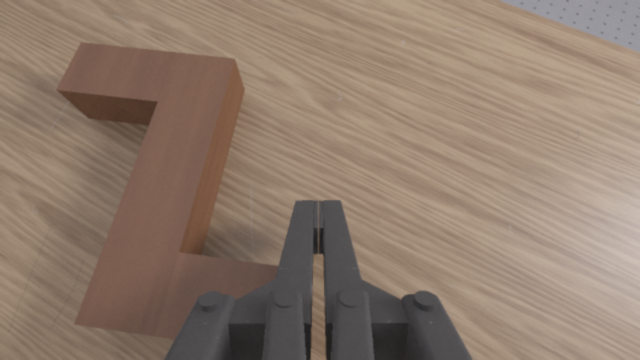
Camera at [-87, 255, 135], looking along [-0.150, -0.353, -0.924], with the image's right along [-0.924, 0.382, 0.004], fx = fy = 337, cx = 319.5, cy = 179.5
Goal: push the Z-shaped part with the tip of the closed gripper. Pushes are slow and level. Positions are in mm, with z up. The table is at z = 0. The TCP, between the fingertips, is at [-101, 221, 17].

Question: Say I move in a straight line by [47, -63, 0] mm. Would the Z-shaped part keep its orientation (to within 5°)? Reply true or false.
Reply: false
